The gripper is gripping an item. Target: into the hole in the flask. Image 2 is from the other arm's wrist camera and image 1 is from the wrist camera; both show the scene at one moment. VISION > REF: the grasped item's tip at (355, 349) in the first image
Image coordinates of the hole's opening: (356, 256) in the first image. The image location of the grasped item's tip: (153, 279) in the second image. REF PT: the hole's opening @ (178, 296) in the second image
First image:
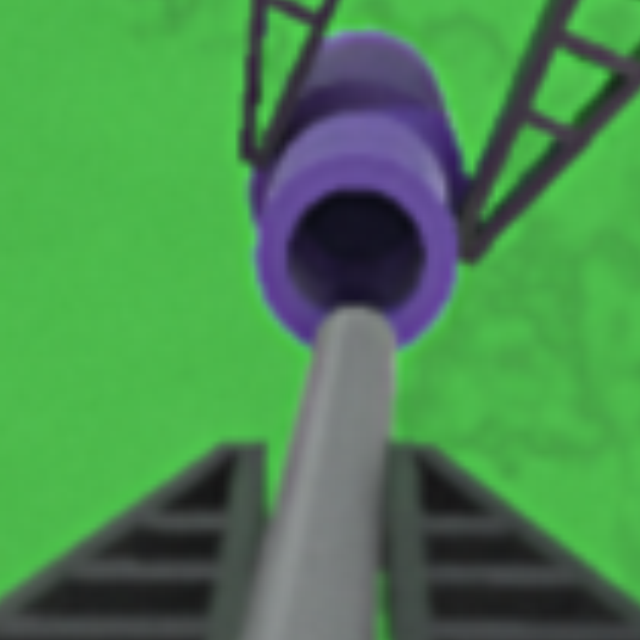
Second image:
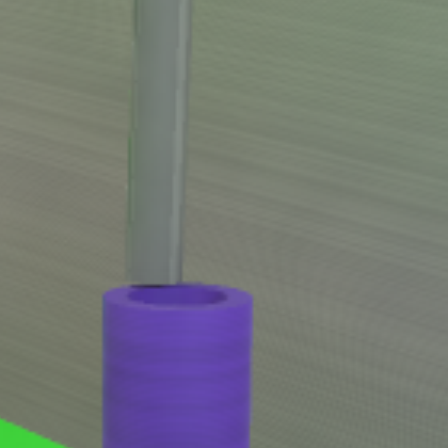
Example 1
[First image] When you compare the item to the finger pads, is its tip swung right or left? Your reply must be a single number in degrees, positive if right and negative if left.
2
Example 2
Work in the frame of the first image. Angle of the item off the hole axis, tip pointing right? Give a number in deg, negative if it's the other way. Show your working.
Tip at (355, 349)
50 mm back along its center line: (326, 527)
If it were straight, that would be at (349, 535)
The difference has a component of 22.5 px left
At about 18.55 px/mm, that's 22.5 / 18.55 = 1.2 mm
Its tail end leans asin(1.2 / 50) = 1° that way, so its tip points right
Answer: 1
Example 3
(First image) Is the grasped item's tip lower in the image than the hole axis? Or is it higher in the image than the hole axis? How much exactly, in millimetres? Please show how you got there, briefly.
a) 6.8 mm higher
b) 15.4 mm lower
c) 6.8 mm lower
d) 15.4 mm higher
Tip at (355, 349), hole at (356, 256)
Gap along the axis ≈ 0.5 mm
Pushed straight in, it lands at (355, 348)
Its miss has a component of 91.5 px down in the image
Scale that way ≈ 13.42 px/mm
Offset = 91.5 / 13.42 = 6.8 mm
Answer: c
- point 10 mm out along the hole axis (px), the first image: (355, 279)
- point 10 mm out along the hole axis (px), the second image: (179, 199)
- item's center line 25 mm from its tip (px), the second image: (161, 45)
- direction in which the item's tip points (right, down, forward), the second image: [-0.04, 0.99, 0.13]
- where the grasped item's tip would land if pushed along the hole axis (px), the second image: (153, 284)
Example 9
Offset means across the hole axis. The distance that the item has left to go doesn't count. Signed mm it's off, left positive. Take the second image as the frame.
2.6 mm
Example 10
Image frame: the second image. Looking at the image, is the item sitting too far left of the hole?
Yes
